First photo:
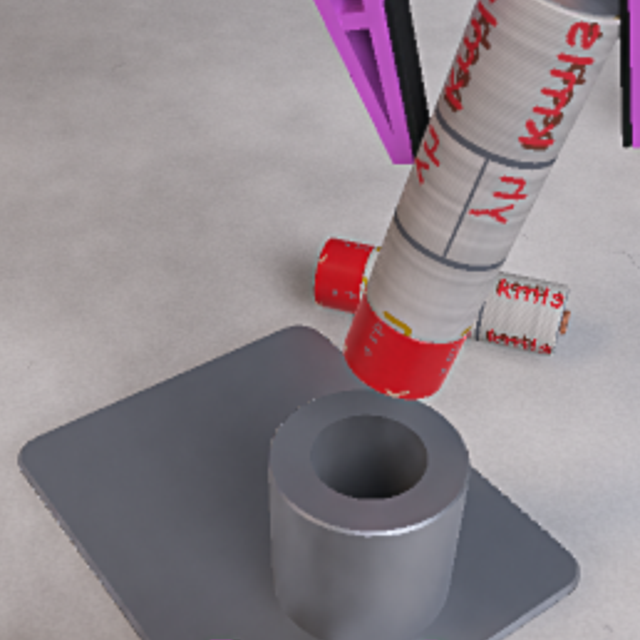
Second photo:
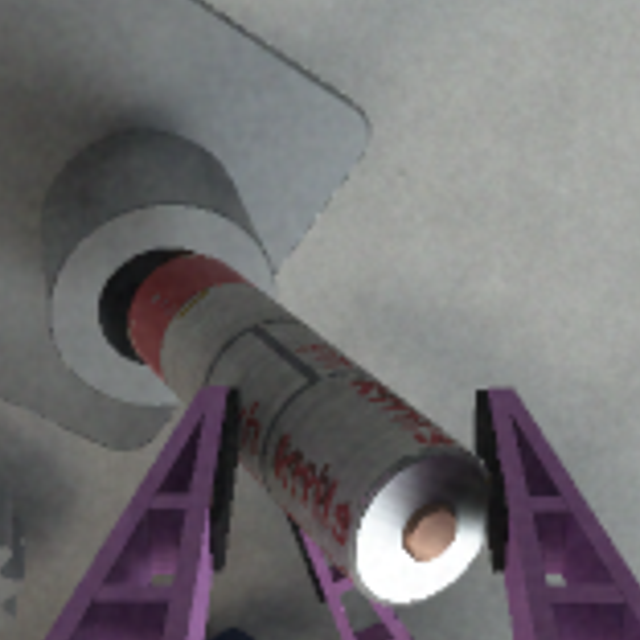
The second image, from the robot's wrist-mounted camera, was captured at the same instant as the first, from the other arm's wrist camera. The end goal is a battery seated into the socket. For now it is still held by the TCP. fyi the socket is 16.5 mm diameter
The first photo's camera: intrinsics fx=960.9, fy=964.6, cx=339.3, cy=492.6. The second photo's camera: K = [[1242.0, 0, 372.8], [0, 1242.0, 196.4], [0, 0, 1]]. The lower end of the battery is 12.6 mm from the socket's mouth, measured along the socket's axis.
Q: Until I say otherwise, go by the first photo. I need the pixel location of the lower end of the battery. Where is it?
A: [393, 363]
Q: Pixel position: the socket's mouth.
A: [369, 455]
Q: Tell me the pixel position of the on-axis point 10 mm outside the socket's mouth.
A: [372, 402]
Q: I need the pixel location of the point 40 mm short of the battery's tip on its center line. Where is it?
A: [519, 80]
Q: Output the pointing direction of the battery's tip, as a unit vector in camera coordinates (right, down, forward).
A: [-0.29, 0.64, 0.71]
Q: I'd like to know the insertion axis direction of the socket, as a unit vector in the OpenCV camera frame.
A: [-0.02, 0.67, 0.74]
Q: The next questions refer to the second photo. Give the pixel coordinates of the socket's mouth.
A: [165, 308]
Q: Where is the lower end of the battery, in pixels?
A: [187, 313]
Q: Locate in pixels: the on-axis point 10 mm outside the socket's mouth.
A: [175, 346]
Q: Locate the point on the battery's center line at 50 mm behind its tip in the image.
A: [425, 528]
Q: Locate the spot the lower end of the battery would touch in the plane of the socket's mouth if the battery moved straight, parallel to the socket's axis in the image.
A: [173, 266]
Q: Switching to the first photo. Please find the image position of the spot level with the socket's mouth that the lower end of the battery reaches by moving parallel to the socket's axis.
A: [387, 431]
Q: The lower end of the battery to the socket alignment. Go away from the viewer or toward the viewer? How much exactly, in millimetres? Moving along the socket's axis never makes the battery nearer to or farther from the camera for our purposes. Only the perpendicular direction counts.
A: toward, 5 mm
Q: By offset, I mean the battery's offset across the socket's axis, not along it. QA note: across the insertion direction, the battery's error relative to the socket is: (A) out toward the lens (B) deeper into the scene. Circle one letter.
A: B
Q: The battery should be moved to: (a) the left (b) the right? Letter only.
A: a
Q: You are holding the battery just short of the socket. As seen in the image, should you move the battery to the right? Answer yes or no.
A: No
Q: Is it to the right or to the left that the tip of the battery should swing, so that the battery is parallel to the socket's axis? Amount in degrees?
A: right, 15°
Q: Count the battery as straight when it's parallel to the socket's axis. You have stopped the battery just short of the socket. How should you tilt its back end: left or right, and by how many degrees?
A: Left, 15°
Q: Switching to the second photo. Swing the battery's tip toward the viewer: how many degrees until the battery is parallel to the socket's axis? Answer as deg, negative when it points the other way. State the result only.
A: +1
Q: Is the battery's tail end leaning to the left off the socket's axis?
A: no
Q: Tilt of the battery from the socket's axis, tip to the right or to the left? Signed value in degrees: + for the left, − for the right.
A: +15
